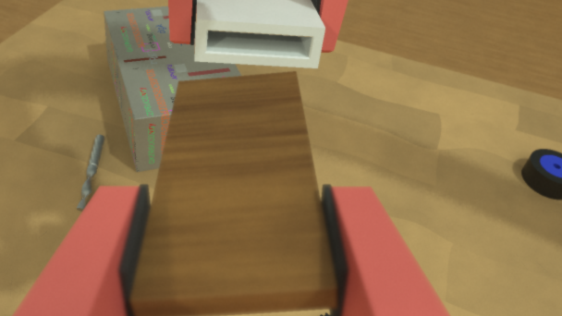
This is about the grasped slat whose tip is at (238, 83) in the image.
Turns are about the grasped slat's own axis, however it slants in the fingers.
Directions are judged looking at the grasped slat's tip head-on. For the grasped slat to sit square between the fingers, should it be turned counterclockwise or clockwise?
counterclockwise

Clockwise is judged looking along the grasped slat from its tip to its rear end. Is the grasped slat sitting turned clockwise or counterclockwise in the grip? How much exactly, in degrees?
clockwise, 6°
